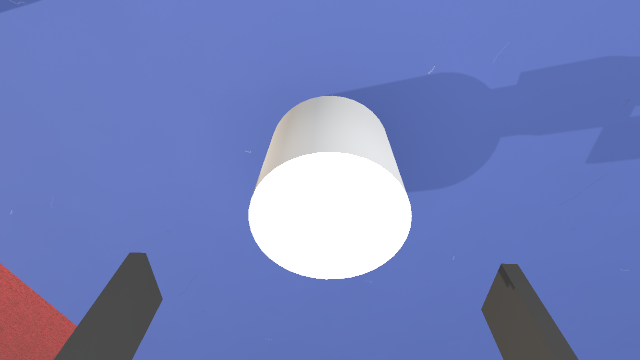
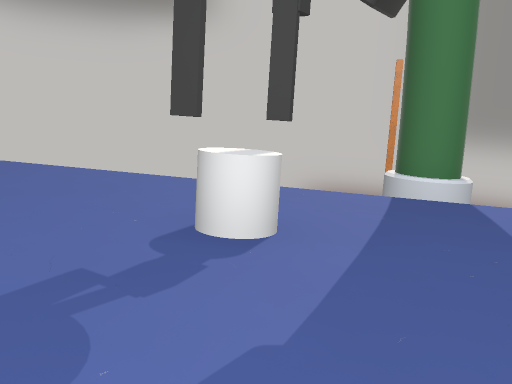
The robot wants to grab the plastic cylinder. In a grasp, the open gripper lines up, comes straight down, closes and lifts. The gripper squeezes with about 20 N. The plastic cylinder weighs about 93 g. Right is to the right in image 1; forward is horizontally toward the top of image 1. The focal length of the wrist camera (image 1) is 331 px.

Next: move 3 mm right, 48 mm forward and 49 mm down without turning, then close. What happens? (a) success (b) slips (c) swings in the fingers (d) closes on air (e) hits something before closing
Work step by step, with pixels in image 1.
Open fingertips: [191, 59] and [477, 66]
Their height above the table: 20 mm
Way in: clear.
Between the pads: nothing. They close 8 mm to the side of it.
Answer: d

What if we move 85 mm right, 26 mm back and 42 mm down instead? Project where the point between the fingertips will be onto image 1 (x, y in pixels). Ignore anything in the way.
[524, 248]

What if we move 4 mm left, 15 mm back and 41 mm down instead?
[314, 226]

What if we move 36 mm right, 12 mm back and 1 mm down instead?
[442, 310]
